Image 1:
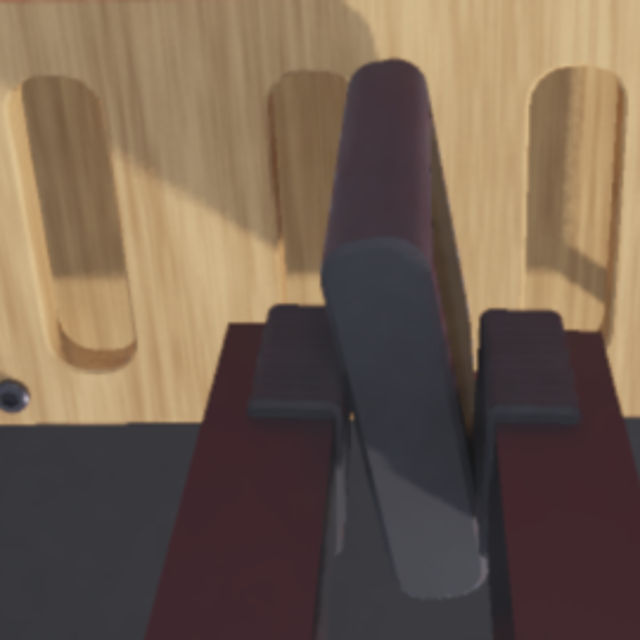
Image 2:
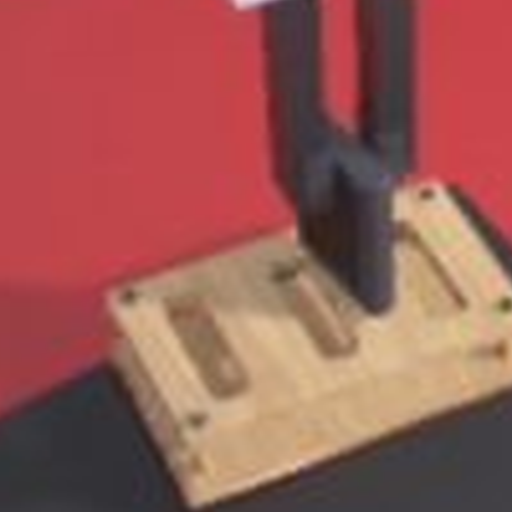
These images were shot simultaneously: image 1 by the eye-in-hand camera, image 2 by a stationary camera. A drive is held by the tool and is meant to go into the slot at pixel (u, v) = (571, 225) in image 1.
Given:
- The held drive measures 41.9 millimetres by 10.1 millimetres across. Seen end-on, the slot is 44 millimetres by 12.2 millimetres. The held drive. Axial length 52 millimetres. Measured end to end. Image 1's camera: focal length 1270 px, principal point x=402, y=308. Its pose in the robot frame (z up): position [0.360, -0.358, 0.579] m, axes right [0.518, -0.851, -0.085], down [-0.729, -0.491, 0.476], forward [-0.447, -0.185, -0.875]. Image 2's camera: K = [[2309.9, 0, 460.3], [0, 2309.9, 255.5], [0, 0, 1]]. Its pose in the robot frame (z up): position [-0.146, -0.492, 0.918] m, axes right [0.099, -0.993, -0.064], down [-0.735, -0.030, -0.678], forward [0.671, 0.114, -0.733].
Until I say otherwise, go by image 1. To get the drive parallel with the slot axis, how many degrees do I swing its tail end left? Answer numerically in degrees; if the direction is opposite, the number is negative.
0
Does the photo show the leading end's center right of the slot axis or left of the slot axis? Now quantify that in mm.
20.7 mm left
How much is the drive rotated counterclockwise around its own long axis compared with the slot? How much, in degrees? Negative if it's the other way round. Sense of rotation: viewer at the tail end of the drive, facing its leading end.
9
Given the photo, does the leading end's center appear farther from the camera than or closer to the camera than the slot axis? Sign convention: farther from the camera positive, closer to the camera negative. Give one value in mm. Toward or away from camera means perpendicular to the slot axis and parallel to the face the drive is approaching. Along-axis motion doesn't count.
-6.8
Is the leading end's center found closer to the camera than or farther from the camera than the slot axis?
Closer
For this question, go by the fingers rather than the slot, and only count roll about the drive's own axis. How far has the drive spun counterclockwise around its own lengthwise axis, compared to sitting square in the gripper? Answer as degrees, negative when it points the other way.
12
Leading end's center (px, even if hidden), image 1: x=412, y=210
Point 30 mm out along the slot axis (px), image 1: x=599, y=335
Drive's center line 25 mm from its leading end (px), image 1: x=411, y=302
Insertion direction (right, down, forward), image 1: [0.01, -0.48, 0.88]
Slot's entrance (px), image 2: x=419, y=267
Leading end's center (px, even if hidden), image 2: x=346, y=272
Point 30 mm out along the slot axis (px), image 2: x=417, y=193
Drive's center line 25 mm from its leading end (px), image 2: x=343, y=211
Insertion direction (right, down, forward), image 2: [0.00, 0.70, 0.71]
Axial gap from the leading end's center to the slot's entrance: 3.9 mm
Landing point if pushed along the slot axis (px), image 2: x=346, y=282
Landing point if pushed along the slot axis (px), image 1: x=412, y=198
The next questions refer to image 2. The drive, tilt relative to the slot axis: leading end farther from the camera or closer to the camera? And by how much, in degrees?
0°
